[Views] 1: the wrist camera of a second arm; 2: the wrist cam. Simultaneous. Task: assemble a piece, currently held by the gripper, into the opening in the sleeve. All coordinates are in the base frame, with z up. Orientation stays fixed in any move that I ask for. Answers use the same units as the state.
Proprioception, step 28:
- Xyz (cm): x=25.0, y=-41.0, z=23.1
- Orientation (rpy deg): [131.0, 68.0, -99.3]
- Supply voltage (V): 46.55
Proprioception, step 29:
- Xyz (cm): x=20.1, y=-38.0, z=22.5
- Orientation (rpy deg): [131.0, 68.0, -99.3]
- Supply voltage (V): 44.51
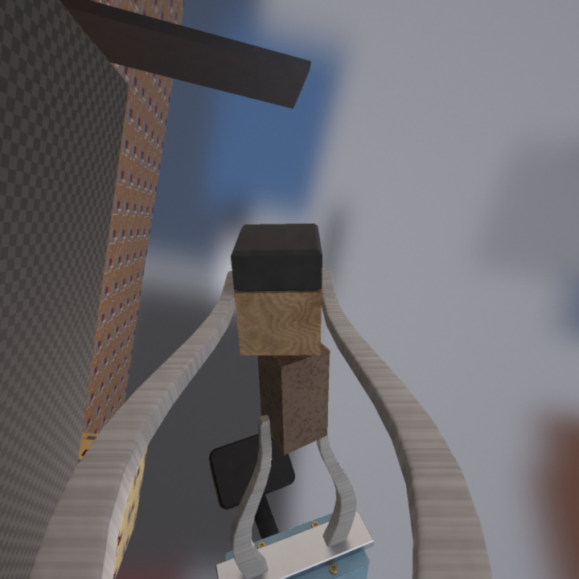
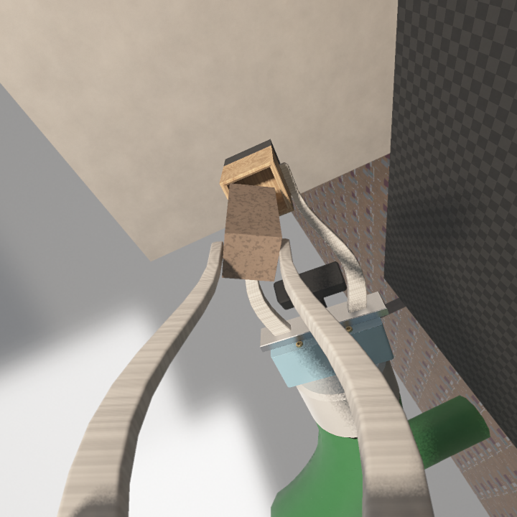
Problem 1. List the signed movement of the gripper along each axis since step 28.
x=-4.9, y=3.0, z=-0.6
